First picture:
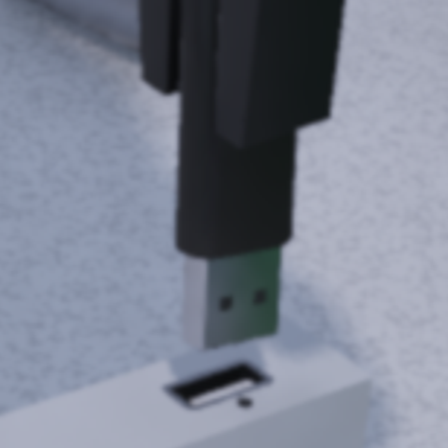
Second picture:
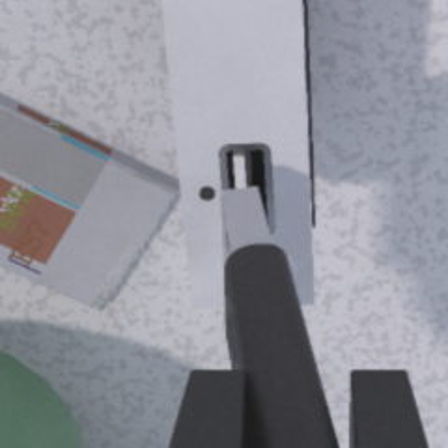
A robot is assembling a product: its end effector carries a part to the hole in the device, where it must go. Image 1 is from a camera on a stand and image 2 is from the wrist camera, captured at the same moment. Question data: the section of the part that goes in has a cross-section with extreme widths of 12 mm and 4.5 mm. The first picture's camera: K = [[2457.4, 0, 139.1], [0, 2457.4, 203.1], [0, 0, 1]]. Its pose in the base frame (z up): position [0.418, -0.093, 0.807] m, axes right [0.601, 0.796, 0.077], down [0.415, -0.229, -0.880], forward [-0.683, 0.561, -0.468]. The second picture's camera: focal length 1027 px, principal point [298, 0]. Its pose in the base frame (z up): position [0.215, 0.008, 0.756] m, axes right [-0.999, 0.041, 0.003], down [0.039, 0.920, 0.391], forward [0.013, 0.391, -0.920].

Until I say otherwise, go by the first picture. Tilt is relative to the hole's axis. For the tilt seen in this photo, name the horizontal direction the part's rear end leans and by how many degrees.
Left, 4°
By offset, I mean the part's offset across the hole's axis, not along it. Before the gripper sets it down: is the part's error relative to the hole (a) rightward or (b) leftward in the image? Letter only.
a
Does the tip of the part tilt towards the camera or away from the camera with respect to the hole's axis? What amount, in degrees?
11° towards
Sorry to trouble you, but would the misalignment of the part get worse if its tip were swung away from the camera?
No
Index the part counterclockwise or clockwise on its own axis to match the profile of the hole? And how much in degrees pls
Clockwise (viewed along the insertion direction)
2° counterclockwise
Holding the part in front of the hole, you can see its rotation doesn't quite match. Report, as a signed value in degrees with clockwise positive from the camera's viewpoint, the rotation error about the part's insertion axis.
+2 degrees
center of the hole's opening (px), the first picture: [218, 384]
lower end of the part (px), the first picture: [229, 338]
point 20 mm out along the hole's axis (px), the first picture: [233, 244]
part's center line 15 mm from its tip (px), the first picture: [234, 222]
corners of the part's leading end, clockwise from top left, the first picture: [180, 341], [257, 325], [279, 335], [201, 352]
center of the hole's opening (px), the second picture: [247, 191]
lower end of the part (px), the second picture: [240, 226]
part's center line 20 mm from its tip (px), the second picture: [267, 349]
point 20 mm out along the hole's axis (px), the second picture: [239, 293]
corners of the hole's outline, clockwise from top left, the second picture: [225, 150], [263, 149], [268, 230], [232, 231]
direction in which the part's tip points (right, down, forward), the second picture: [-0.19, -0.45, 0.87]
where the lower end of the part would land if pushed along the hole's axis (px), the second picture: [242, 194]
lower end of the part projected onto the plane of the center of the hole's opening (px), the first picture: [224, 385]
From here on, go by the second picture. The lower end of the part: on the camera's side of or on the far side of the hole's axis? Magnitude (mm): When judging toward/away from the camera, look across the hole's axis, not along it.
0.6 mm to the far side
